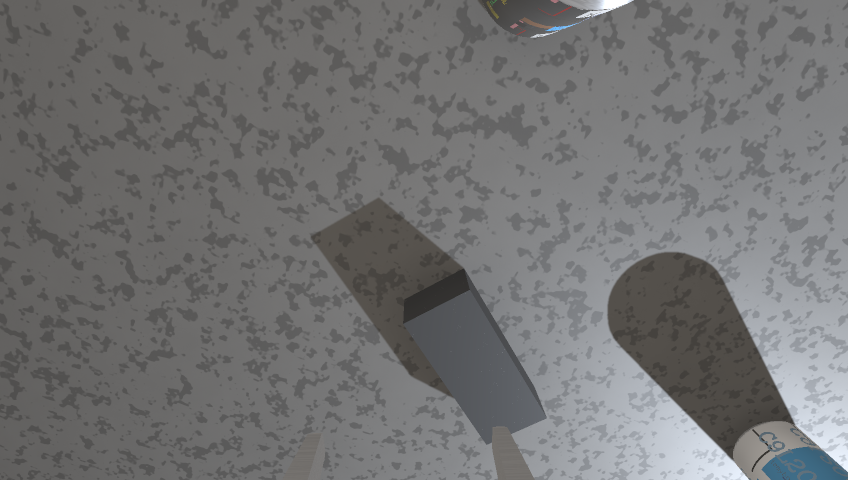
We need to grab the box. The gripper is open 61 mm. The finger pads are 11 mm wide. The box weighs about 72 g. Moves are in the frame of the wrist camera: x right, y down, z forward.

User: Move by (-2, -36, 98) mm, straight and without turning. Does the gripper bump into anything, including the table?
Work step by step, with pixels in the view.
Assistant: Path of the gripper's tip: (408, 439) to (411, 299)
Height above the table: 186 mm to 82 mm
Nothing is in the way.
Answer: No

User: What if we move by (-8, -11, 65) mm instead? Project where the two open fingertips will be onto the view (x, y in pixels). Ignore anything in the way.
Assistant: (338, 360) and (455, 356)
